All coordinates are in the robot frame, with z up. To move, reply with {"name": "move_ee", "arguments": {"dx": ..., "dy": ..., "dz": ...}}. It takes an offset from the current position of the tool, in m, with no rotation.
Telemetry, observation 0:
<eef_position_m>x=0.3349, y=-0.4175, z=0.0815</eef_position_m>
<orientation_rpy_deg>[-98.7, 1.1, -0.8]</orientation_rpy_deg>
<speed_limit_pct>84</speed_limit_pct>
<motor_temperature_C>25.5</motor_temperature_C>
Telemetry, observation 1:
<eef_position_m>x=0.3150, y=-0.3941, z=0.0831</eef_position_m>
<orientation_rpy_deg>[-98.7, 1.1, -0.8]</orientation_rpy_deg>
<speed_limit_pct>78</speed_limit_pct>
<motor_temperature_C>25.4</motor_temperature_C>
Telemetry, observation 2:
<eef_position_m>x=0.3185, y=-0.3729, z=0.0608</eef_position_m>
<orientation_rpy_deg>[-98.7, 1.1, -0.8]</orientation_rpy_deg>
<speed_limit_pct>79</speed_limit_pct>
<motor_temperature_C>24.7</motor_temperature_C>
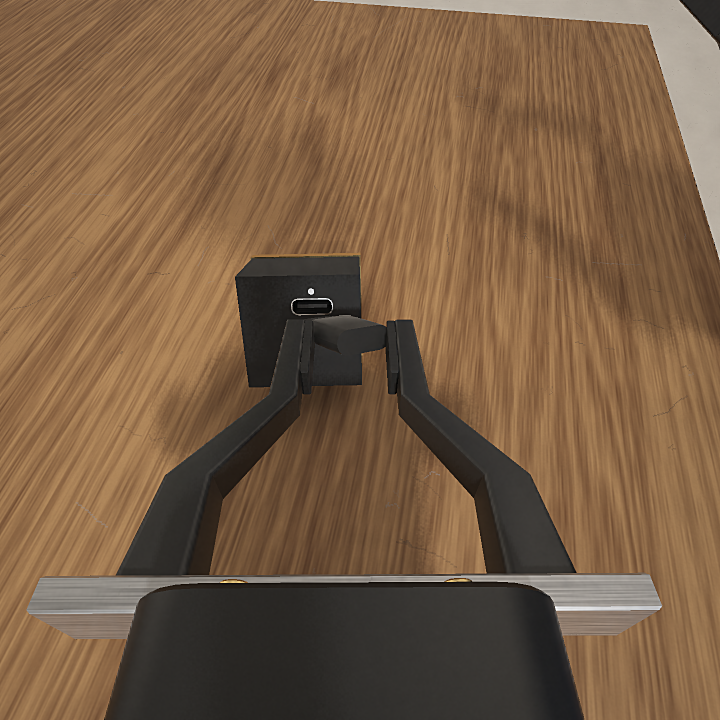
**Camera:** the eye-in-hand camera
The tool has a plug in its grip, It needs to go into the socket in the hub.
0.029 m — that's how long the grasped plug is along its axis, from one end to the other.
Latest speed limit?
79%
